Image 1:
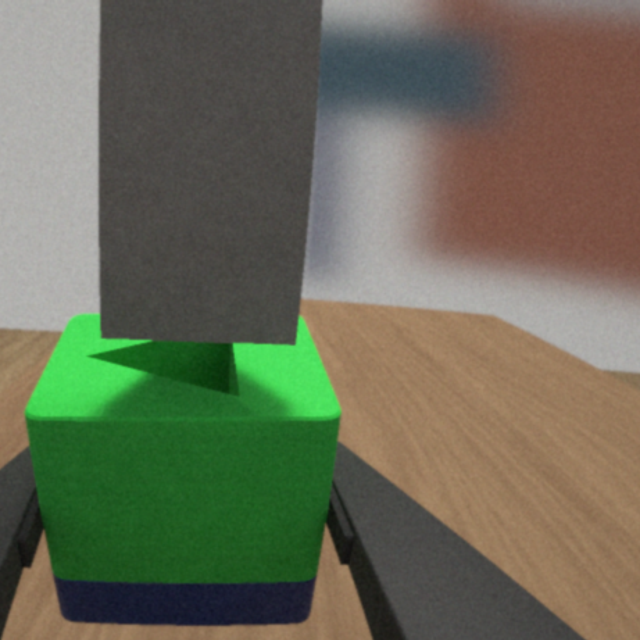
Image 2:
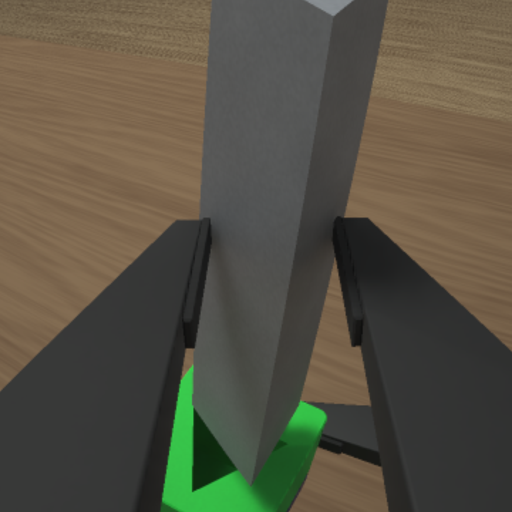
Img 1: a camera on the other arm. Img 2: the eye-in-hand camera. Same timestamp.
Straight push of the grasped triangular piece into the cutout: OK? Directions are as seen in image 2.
Not yet. Swing the grasped triangular piece's back end 3° toward the viewer, pivoting on its tip. Turn it 31° clockwise, as seen from its back end. Move the grasped triangular piece 4.8 mm to the left. Then guide it straight in.
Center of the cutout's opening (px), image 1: [184, 355]
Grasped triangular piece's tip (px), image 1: [197, 321]
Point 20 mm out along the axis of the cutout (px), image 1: [182, 222]
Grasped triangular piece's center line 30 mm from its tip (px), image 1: [206, 97]
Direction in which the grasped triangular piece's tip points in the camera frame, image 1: [-0.03, 0.90, 0.43]
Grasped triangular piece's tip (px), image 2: [247, 431]
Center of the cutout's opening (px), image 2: [224, 443]
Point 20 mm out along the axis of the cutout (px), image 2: [228, 400]
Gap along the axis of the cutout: 7.1 mm
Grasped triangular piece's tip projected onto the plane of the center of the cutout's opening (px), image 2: [245, 445]
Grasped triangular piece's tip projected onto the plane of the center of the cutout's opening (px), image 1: [198, 368]
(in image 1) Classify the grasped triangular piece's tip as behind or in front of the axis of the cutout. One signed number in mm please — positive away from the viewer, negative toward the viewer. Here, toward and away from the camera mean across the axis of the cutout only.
-4.4
